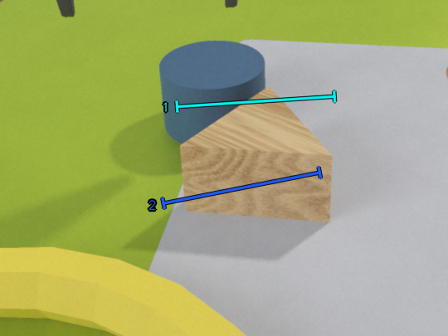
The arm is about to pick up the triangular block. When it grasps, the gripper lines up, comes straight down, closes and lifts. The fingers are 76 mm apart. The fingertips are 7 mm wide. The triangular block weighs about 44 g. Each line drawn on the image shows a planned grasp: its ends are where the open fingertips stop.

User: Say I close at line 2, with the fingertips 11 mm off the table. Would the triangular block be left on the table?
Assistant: No.
